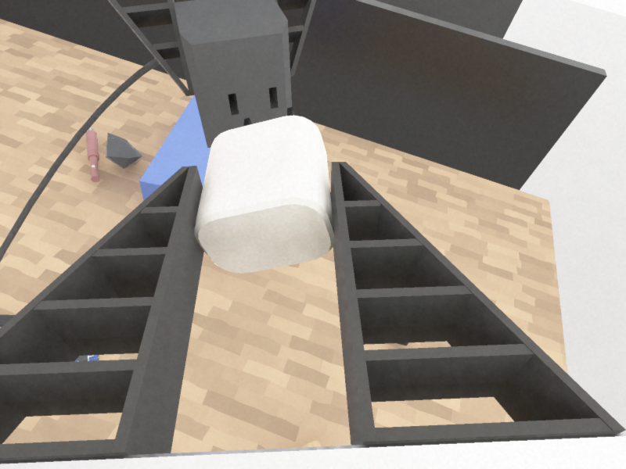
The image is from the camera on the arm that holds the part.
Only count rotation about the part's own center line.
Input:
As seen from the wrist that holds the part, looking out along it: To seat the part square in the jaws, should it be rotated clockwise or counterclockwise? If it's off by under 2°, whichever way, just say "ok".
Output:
Clockwise
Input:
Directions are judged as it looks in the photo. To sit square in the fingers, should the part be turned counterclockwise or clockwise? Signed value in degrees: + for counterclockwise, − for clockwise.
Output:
-14
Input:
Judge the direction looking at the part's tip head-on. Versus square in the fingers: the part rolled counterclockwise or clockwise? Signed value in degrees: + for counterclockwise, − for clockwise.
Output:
-14
